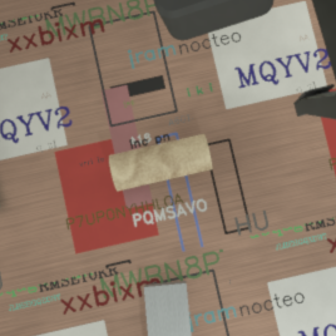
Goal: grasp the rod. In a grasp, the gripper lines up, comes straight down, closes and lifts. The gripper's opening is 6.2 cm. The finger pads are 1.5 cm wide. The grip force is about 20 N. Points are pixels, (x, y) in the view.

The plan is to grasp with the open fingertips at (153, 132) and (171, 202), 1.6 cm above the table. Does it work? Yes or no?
Yes
